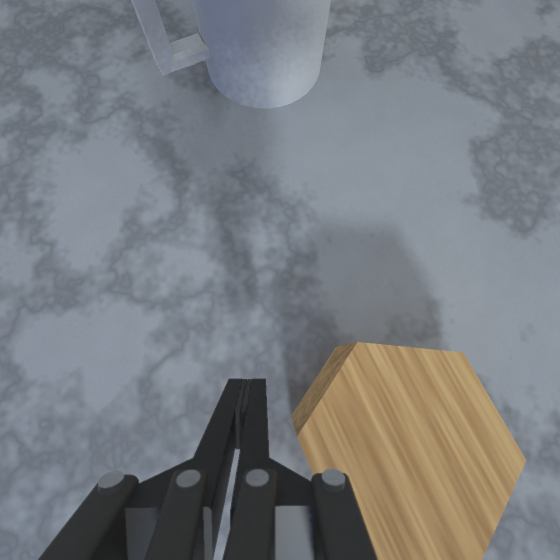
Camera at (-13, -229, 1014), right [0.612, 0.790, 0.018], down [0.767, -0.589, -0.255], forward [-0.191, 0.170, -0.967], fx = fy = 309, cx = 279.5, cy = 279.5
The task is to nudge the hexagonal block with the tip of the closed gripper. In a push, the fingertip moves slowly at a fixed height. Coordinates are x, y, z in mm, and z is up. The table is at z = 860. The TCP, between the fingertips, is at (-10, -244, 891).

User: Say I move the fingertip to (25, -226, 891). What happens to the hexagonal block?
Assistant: It slides, and turns counterclockwise by about 15° (seen from above).

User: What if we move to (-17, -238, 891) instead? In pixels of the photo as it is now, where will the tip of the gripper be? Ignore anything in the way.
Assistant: (248, 368)

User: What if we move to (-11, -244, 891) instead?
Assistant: (243, 391)

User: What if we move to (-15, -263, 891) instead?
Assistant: (196, 416)

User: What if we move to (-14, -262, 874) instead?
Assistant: (209, 408)

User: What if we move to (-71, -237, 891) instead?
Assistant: (173, 258)
